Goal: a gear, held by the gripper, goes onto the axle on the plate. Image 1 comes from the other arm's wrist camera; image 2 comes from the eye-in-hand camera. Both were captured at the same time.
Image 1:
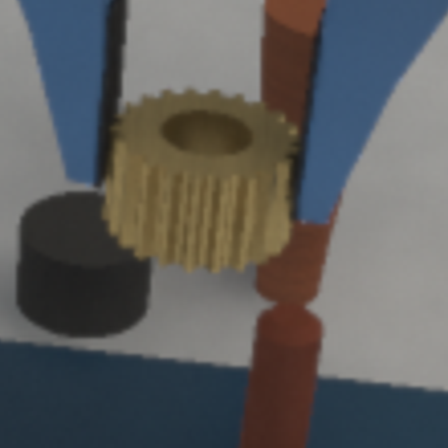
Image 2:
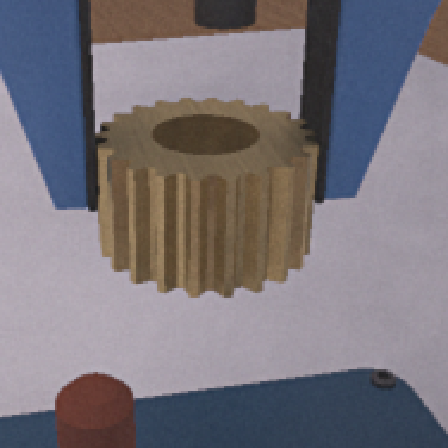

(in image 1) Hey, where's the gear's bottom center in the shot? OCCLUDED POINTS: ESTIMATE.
(197, 222)

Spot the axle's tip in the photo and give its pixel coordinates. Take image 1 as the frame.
(291, 314)

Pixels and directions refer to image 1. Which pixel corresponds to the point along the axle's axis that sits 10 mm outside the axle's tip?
(299, 260)

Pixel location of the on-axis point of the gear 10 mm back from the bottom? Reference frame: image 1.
(203, 162)

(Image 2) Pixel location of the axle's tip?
(93, 388)

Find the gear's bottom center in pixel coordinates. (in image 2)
(203, 238)

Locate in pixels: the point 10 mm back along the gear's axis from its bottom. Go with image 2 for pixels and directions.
(204, 169)

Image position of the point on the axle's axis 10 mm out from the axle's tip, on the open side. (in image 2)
(89, 324)

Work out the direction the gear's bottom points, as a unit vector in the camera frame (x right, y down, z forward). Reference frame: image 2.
[0.02, 0.92, 0.39]

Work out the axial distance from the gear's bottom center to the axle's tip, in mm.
17.9 mm

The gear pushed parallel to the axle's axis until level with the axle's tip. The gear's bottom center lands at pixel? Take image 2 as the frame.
(202, 351)

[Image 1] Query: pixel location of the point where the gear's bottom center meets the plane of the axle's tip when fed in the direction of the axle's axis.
(186, 321)

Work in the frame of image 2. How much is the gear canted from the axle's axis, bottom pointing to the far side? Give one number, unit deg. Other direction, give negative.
1

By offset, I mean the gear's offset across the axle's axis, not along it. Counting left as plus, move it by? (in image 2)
14.9 mm

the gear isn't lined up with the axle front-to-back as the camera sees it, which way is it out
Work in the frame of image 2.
back, away from the camera

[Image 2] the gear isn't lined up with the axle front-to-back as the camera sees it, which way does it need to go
forward, toward the camera

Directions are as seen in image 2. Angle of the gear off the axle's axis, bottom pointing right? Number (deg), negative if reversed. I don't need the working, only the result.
0
